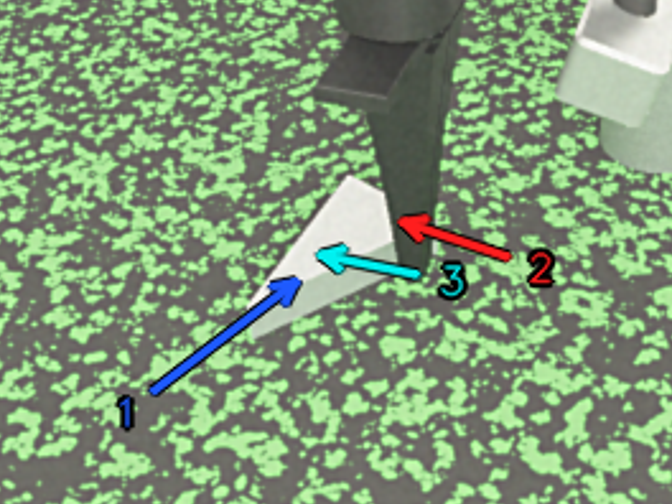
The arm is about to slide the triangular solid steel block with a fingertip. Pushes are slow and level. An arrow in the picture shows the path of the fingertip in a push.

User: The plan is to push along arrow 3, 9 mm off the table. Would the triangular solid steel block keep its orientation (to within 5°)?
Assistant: No.
